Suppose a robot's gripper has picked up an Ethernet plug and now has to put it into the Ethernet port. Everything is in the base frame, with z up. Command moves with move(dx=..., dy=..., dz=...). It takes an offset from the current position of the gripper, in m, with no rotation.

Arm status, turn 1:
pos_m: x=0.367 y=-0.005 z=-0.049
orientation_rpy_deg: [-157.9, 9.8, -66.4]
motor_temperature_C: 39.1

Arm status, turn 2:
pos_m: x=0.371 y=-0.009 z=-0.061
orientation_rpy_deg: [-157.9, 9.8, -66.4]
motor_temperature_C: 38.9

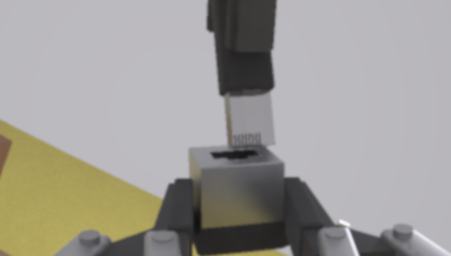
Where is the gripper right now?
x=0.371 y=-0.009 z=-0.061
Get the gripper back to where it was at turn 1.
move(dx=-0.004, dy=0.004, dz=0.012)
